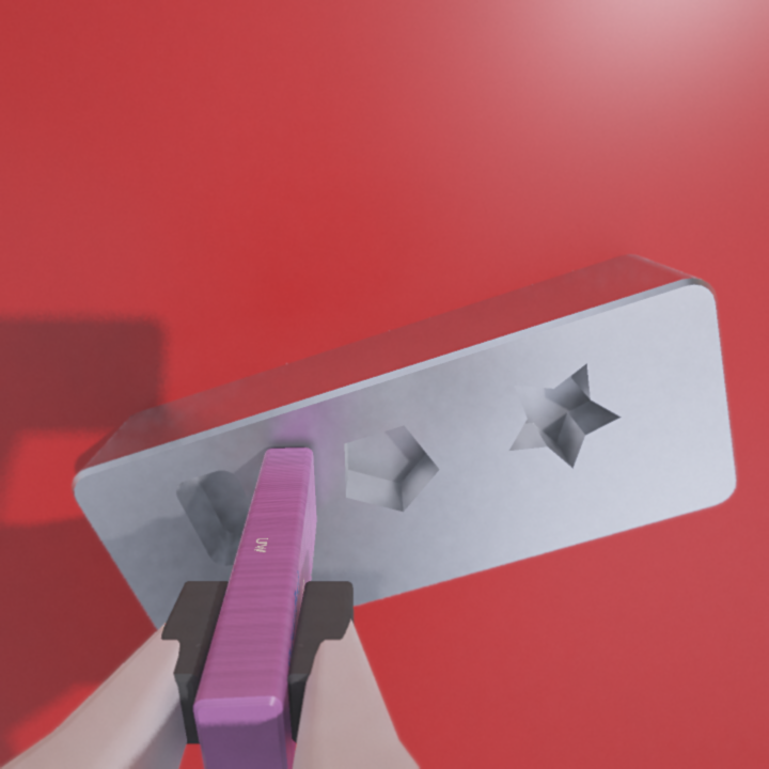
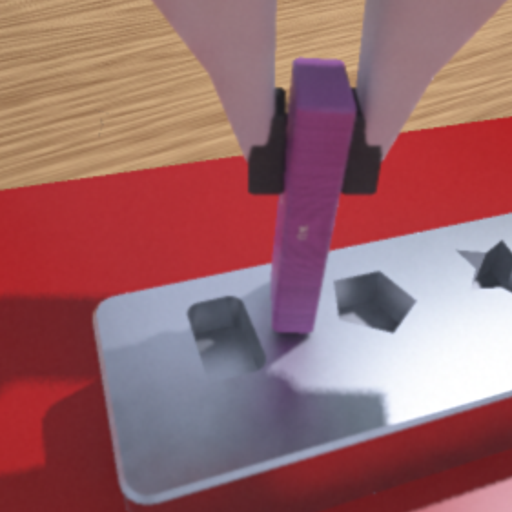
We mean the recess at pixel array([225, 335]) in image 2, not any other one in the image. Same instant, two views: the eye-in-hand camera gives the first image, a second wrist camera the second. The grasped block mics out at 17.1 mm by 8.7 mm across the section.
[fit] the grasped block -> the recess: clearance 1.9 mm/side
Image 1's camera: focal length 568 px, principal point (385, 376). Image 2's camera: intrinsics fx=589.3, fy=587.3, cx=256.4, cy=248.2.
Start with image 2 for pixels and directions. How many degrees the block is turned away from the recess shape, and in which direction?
18° clockwise
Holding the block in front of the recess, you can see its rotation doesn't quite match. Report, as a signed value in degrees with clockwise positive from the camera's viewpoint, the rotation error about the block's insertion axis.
+18 degrees
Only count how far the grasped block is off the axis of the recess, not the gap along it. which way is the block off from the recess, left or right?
right
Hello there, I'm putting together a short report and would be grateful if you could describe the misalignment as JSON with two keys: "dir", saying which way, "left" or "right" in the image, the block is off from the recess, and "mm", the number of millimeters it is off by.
{"dir": "right", "mm": 13}
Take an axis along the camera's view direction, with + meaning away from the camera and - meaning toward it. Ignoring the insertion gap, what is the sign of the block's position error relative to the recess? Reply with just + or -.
+
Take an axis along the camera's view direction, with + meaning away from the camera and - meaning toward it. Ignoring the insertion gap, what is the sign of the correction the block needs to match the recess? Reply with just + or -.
-
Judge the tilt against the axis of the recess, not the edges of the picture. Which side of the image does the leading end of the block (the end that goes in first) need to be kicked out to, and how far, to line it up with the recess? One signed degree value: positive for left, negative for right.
-2°
